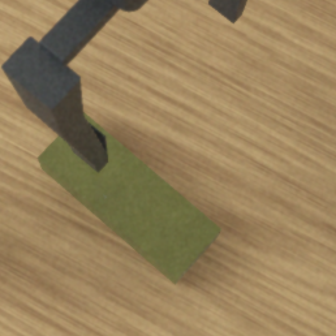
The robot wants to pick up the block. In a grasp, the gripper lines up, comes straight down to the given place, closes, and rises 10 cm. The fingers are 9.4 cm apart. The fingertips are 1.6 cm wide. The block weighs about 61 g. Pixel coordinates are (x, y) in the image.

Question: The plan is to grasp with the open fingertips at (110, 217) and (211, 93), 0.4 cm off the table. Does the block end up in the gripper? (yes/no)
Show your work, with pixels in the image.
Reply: Way in: a finger hits the block at (120, 220).
Answer: no
